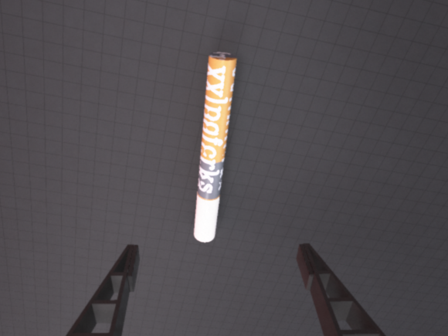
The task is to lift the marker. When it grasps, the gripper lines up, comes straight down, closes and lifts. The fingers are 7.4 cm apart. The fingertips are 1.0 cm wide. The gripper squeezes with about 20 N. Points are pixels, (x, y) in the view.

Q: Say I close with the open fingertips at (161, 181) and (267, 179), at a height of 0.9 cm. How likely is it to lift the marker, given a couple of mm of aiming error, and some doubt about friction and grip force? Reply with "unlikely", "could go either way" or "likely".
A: likely
